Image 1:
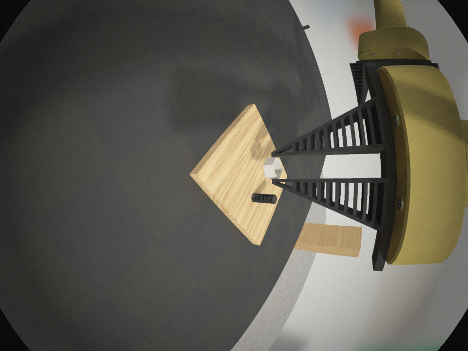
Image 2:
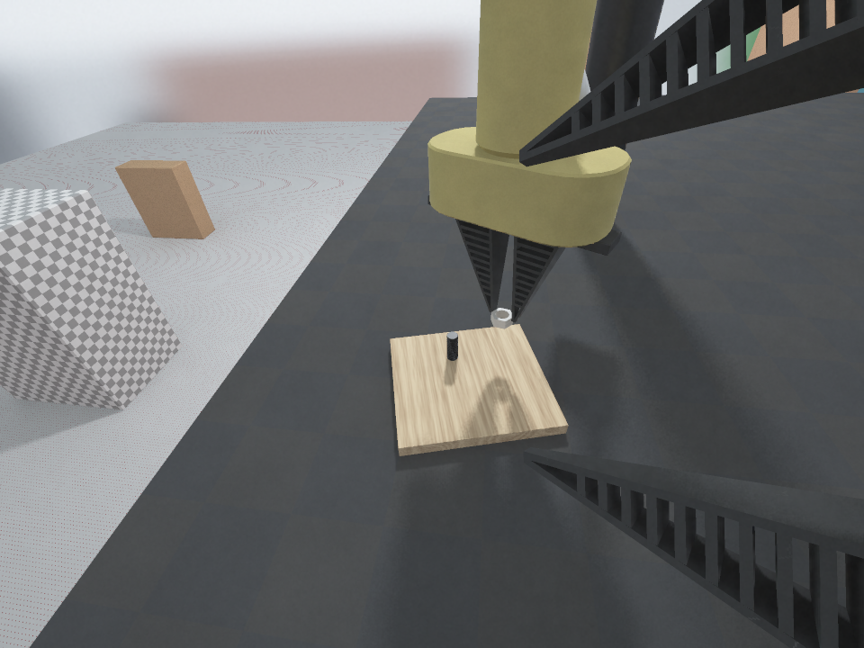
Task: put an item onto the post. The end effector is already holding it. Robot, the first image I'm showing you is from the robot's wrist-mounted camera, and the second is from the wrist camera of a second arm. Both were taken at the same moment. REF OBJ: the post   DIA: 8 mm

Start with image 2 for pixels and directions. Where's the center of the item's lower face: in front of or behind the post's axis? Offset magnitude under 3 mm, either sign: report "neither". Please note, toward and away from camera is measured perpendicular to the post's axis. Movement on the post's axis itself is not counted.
Behind
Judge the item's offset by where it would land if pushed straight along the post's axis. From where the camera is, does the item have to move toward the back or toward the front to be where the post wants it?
front
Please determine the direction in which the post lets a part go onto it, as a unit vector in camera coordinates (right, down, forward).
[0.03, 0.77, 0.64]
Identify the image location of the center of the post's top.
[452, 335]
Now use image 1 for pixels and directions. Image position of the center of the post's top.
[275, 199]
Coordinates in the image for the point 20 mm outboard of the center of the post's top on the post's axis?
[298, 200]
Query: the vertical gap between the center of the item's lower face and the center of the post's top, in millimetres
6.7
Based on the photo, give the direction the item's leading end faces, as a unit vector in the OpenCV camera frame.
[-0.76, 0.01, 0.65]
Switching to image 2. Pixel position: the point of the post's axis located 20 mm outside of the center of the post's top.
[452, 311]
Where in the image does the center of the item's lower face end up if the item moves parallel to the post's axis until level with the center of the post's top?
[500, 330]
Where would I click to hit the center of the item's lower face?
[501, 322]
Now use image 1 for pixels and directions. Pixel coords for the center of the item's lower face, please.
[268, 168]
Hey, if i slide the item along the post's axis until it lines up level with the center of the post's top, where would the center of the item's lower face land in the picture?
[259, 169]
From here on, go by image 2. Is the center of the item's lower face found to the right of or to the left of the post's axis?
Right
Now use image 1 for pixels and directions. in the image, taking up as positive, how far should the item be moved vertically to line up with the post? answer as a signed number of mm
-21.8 mm
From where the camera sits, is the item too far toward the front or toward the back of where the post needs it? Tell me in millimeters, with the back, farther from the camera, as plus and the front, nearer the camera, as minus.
-24.9 mm
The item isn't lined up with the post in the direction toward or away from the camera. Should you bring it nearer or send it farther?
Farther
